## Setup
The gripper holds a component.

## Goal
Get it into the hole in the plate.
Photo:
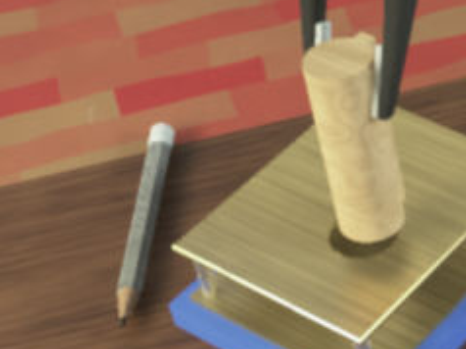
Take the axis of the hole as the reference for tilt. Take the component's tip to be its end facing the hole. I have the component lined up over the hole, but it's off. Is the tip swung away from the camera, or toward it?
Toward the camera.

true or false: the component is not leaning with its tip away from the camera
true

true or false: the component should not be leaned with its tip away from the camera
false

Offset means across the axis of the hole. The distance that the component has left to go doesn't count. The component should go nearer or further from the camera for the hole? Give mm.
Further, 5.7 mm.

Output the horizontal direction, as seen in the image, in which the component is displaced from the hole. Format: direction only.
right

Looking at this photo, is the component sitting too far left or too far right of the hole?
It's sitting too far right.

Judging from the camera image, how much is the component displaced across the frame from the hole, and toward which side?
3.6 mm toward the right
